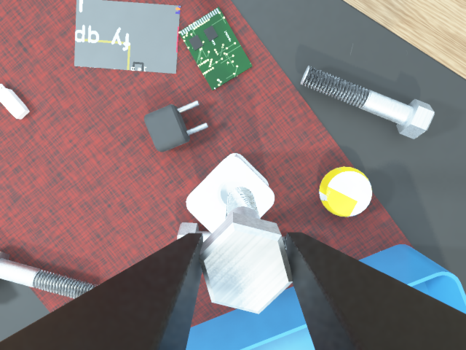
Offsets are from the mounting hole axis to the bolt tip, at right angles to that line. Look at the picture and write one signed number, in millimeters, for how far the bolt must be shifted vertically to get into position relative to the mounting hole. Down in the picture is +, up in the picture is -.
+1.5 mm
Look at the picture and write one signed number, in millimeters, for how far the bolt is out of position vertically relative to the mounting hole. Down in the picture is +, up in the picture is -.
-1.5 mm
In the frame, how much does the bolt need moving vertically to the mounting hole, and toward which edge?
1.5 mm, toward the bottom edge
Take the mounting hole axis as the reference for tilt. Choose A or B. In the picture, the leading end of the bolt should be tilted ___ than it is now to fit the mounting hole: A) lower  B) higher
A
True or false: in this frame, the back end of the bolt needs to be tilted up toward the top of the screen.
True
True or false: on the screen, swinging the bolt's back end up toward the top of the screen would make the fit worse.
False
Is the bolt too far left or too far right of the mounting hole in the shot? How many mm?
Right, 5.6 mm
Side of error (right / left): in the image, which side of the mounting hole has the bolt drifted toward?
Right
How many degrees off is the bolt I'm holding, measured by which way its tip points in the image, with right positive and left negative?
-2°
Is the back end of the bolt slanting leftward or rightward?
It slants rightward.
